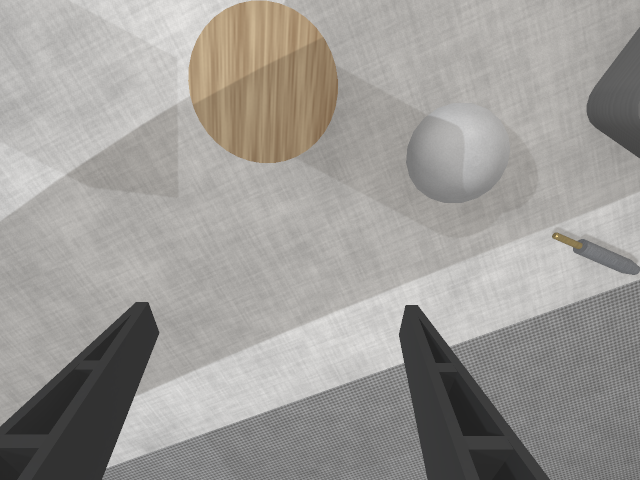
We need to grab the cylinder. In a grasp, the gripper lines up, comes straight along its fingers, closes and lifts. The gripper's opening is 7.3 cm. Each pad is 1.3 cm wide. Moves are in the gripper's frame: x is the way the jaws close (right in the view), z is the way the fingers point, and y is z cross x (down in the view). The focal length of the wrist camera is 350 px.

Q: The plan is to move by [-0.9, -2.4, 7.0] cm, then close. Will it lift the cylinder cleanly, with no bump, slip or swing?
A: No.
